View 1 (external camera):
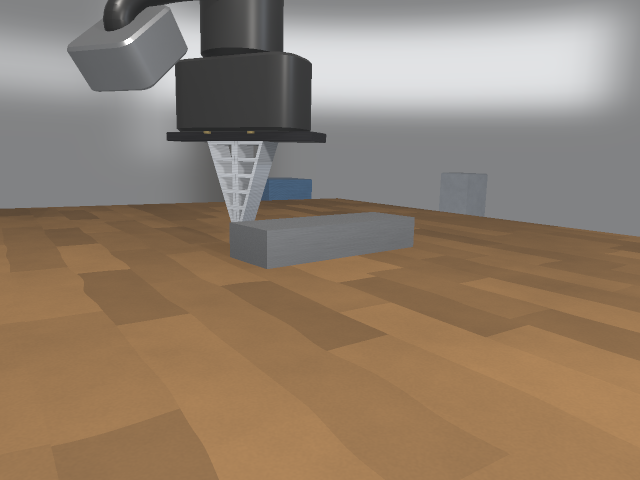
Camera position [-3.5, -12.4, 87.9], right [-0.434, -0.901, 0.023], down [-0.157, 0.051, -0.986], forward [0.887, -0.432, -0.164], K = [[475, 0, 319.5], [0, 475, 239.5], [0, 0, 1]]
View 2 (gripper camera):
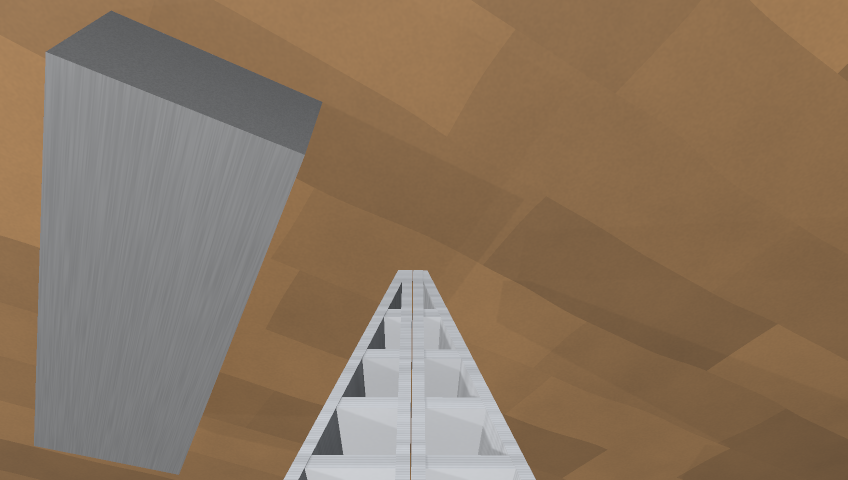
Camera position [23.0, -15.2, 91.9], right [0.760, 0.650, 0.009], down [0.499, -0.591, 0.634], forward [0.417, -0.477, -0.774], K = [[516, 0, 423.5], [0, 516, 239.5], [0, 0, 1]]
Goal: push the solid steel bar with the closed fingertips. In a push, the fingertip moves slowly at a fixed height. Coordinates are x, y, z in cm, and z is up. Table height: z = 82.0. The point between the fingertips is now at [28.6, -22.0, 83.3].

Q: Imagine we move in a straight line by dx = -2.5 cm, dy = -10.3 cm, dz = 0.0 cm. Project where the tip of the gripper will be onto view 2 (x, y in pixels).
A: [139, 437]

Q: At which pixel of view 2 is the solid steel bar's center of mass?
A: [153, 303]

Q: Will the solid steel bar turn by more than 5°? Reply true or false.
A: true

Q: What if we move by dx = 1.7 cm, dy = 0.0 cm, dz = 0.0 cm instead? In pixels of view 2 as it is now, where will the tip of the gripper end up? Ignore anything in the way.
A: [465, 326]

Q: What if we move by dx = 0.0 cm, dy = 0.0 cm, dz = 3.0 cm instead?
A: [411, 405]

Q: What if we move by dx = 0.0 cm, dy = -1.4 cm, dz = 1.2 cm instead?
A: [373, 363]

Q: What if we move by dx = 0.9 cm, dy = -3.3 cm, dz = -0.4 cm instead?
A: [361, 363]

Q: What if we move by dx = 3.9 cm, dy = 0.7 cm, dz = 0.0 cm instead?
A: [544, 346]

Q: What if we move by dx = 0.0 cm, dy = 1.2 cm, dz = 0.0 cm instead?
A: [447, 265]

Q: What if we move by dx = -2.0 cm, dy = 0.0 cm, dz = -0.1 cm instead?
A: [343, 252]
